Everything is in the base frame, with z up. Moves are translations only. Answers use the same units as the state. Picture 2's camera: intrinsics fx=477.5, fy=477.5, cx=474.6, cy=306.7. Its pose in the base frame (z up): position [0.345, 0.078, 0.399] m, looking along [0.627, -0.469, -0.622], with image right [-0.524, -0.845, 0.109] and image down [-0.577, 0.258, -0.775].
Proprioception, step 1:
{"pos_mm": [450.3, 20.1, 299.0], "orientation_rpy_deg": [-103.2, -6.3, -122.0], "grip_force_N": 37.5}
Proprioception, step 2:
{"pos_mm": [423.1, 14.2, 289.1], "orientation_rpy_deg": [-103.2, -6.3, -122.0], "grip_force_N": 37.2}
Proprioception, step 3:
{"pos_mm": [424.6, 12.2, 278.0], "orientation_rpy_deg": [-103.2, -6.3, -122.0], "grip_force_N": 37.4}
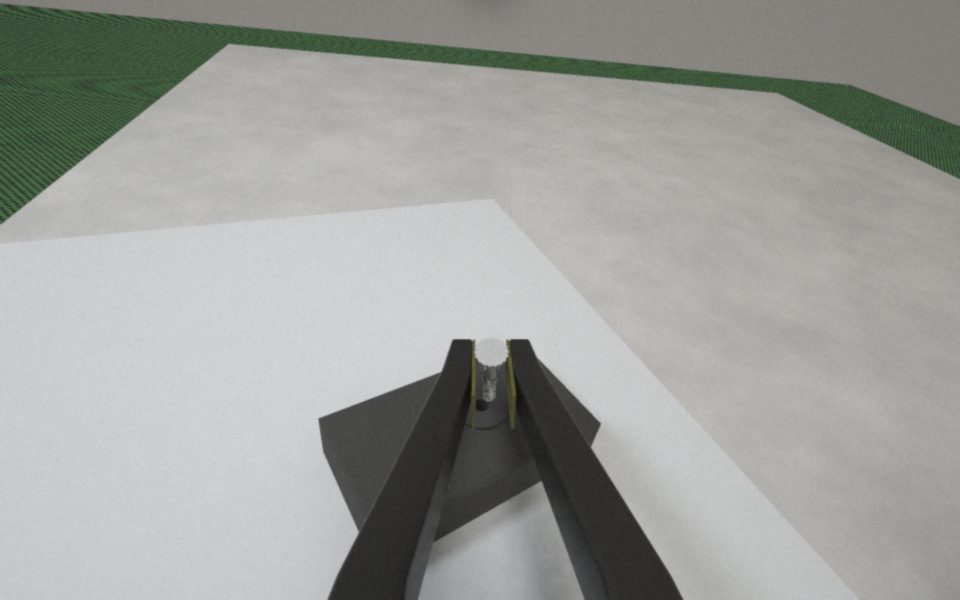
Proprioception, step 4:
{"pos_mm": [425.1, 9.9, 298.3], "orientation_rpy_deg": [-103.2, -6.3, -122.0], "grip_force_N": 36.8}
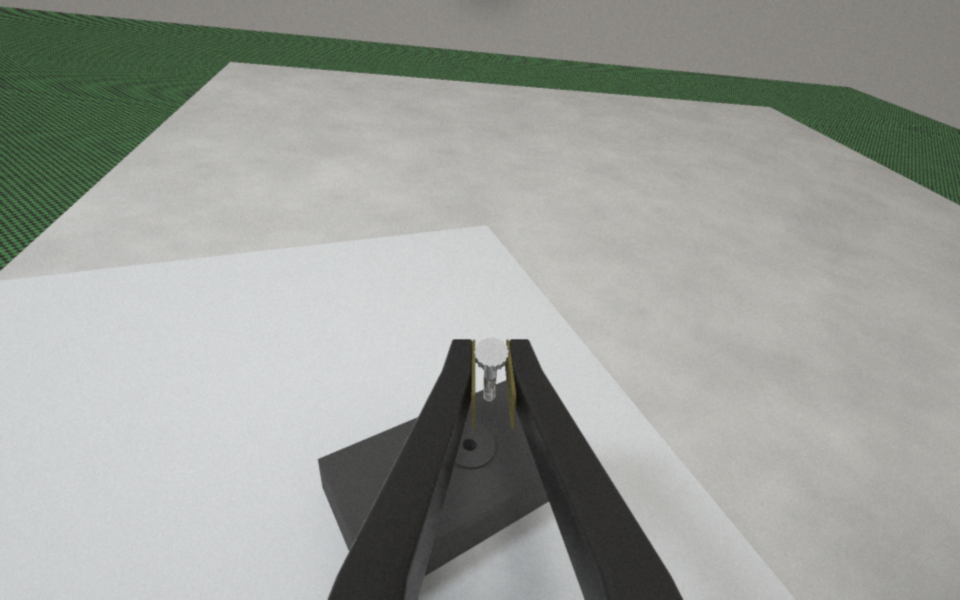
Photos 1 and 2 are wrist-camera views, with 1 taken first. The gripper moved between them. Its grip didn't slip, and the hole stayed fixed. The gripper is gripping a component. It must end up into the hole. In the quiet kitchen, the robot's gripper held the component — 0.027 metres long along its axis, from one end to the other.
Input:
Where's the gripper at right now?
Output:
[425.1, 9.9, 298.3]
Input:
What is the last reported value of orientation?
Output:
[-103.2, -6.3, -122.0]
